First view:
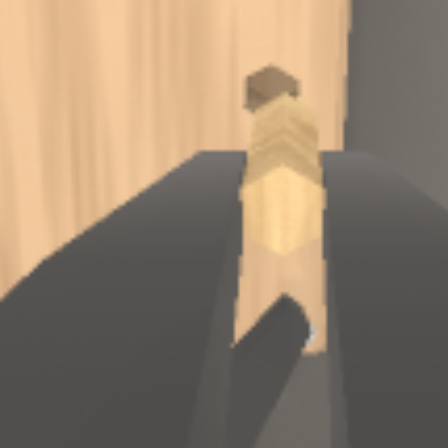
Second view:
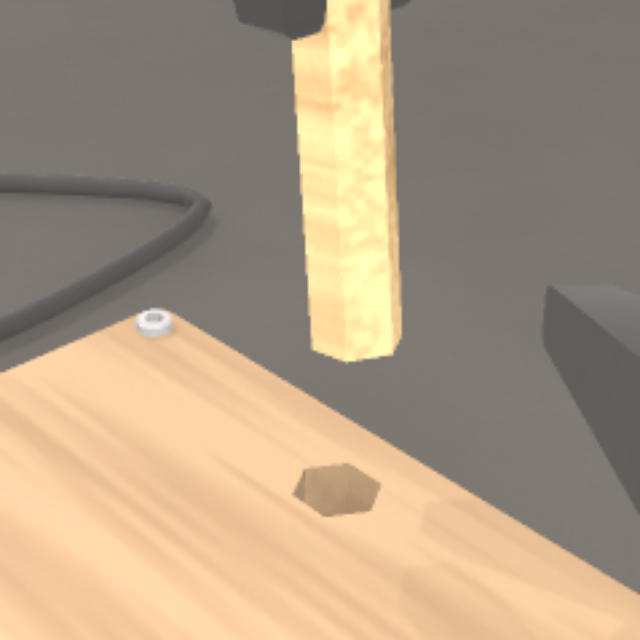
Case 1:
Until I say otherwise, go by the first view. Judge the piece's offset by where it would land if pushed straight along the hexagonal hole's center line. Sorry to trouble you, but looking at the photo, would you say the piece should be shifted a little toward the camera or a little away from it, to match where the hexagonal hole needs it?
away

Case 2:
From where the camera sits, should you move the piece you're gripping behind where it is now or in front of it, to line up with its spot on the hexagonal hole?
Behind

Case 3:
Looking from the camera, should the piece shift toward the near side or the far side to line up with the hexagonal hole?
Far side

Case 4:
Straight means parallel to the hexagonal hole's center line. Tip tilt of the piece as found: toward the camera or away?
As found, the tip is tilted 8° away from the camera.

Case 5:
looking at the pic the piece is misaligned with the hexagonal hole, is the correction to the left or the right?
to the left

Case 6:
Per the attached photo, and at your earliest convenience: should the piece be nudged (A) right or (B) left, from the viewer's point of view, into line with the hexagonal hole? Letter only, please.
B
